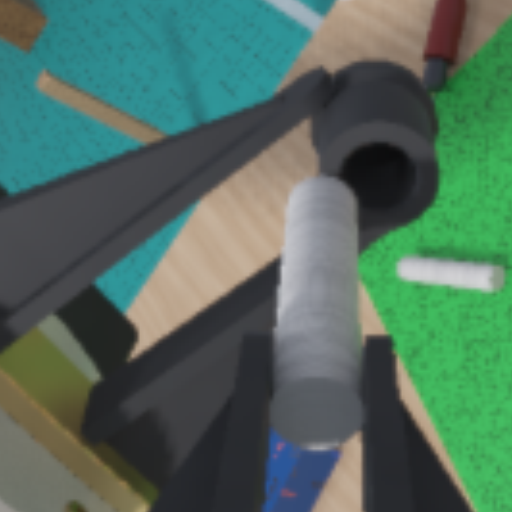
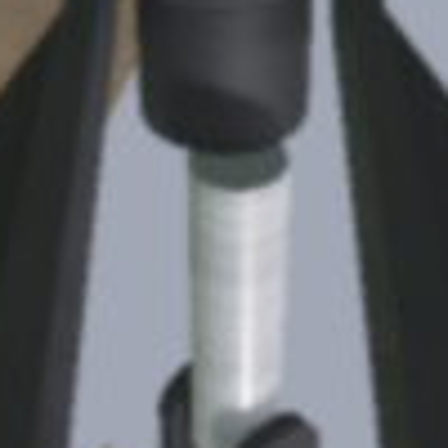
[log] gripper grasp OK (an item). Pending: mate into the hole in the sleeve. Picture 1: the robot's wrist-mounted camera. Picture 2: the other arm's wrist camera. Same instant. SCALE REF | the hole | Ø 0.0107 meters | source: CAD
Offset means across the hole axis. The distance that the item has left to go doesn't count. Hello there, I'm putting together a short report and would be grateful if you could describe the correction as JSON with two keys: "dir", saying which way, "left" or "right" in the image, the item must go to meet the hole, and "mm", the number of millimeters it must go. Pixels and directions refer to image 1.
{"dir": "right", "mm": 8.2}

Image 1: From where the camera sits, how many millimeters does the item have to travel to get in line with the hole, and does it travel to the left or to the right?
8.2 mm, to the right

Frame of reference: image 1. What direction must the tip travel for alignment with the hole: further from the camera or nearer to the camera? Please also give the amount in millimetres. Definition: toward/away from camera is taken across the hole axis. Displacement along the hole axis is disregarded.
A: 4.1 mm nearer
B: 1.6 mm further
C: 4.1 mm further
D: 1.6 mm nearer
A

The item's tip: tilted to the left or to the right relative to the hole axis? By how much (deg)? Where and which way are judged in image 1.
0°
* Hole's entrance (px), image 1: (379,178)
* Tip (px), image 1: (322,206)
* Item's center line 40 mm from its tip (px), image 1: (317,378)
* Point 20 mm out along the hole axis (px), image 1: (385,249)
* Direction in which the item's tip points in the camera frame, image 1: [0.02, -0.42, 0.91]
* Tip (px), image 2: (238,159)
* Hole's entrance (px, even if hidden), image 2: (223,103)
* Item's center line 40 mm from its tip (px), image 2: (235,415)
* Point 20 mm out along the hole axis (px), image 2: (223,243)
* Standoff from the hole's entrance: 0.1 mm
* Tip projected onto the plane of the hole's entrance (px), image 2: (238,158)
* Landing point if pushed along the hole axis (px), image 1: (322,206)
